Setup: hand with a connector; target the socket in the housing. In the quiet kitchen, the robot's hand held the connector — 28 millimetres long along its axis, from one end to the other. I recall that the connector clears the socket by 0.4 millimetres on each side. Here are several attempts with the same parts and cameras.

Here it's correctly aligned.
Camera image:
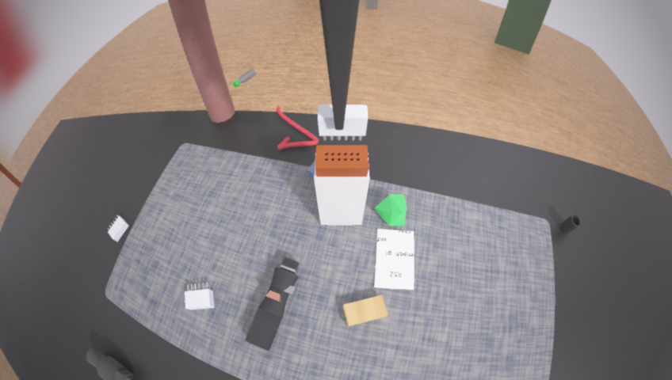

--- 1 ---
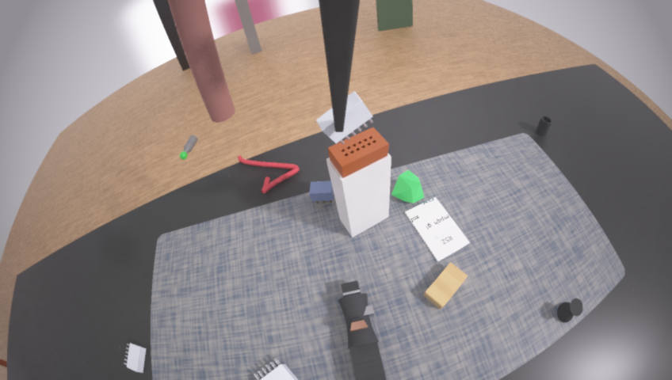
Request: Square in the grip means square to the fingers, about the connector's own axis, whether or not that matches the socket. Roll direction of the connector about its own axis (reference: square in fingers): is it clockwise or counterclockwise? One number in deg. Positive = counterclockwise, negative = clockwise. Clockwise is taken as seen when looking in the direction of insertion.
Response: +24

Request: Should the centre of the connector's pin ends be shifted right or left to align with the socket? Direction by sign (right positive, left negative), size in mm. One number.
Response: +1.9

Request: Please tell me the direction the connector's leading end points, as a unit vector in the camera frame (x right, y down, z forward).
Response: [0.45, 0.27, 0.85]

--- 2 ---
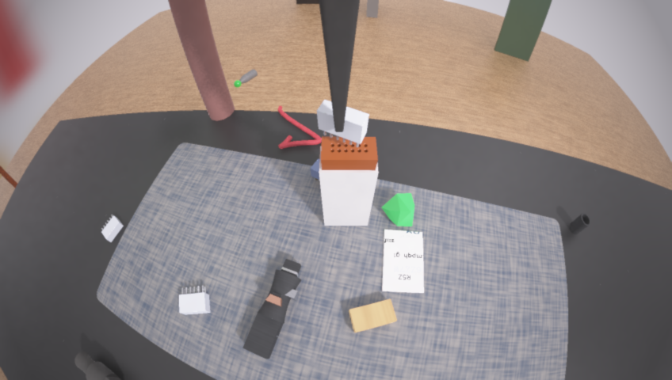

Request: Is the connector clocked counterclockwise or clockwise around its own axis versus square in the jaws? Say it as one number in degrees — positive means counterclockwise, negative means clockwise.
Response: -25

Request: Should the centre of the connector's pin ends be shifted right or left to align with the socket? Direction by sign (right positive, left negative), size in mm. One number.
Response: +5.3

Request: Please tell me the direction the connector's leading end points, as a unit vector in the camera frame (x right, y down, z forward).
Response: [0.00, 0.43, 0.90]

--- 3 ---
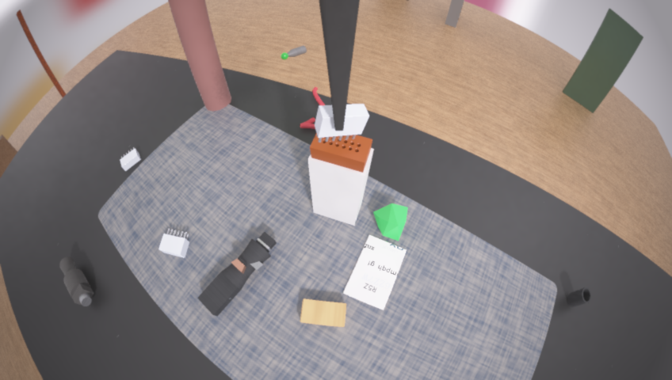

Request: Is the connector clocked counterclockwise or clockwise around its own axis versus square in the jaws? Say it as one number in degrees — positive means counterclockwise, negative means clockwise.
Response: +16

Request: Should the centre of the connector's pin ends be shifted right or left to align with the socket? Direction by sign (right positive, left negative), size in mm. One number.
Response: +4.2

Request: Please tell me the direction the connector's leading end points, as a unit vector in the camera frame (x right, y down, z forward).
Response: [-0.22, 0.47, 0.86]

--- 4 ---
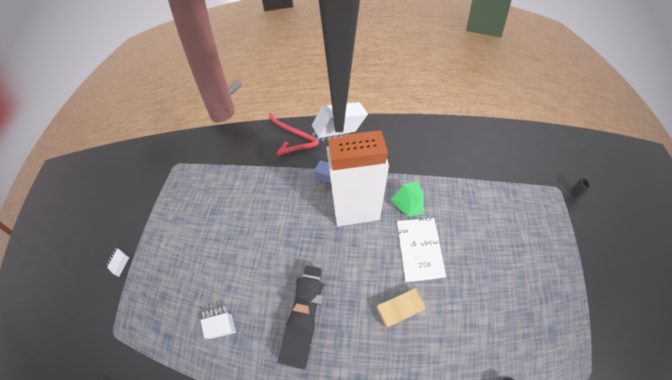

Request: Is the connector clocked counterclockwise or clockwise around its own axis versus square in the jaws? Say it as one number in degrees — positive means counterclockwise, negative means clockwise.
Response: +28

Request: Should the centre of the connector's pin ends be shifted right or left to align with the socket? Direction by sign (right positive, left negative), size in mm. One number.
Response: +20.1

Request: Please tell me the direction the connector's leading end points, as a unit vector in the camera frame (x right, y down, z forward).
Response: [-0.40, 0.46, 0.79]
